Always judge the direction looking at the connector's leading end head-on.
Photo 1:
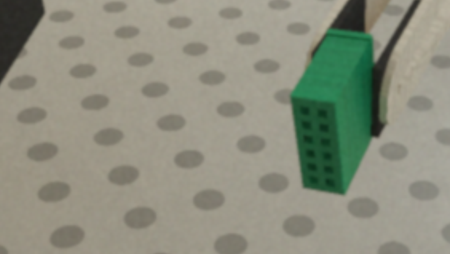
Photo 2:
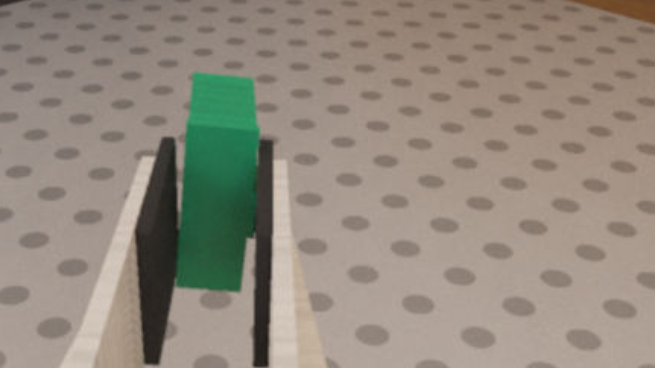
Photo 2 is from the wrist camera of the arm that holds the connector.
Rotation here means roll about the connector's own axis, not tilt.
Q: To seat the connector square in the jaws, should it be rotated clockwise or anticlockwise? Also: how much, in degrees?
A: Clockwise, 5.3 degrees
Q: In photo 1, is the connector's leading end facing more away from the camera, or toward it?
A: Toward
